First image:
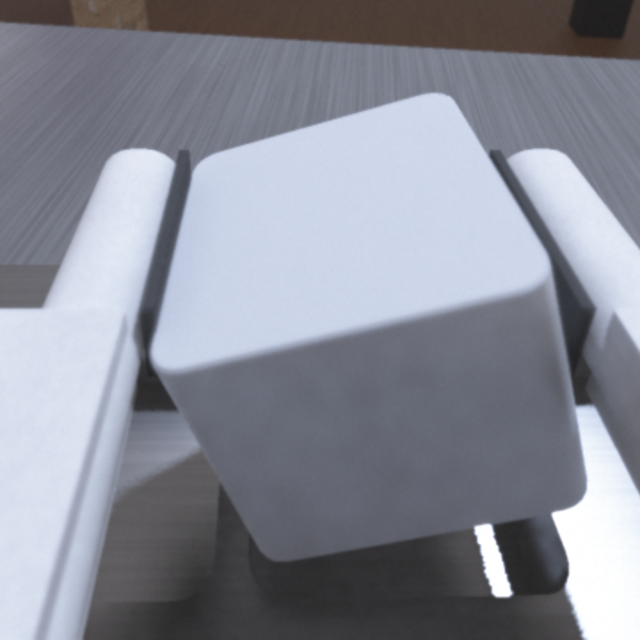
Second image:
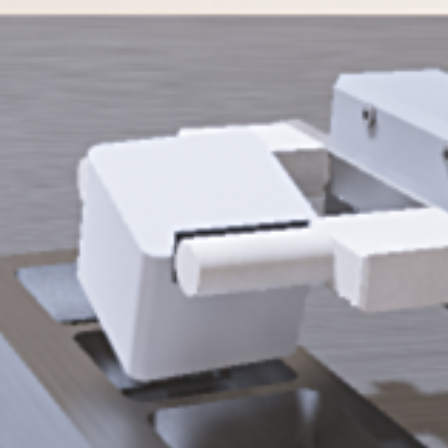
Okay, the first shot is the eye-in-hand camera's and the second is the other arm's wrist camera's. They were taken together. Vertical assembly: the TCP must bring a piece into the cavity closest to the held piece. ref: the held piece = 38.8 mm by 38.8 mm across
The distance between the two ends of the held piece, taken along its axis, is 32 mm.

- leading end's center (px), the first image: [390, 383]
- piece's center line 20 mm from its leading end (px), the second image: [196, 237]
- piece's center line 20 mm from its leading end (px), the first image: [353, 278]

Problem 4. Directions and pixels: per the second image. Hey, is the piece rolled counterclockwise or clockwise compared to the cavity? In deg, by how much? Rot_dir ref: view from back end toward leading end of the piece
1 degree clockwise

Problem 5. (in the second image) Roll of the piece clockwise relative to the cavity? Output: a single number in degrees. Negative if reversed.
1

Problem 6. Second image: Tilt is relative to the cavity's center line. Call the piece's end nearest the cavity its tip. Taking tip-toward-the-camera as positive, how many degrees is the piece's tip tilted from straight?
-18 degrees
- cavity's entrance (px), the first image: [385, 430]

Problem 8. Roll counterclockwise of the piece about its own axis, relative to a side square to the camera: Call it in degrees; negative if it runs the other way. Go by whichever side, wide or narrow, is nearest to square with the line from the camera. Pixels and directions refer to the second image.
27

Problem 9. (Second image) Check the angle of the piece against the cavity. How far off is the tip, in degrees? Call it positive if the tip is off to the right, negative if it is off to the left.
-5°

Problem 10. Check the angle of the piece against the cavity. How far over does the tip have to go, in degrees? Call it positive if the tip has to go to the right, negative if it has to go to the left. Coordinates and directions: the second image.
+5°
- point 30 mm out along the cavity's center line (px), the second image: [189, 225]
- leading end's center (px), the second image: [185, 310]
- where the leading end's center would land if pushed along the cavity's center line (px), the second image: [183, 356]
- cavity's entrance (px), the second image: [183, 355]
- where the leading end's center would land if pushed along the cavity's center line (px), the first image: [384, 430]
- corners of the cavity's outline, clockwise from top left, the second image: [67, 333], [226, 313], [305, 379], [132, 404]
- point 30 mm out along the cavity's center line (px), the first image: [406, 282]
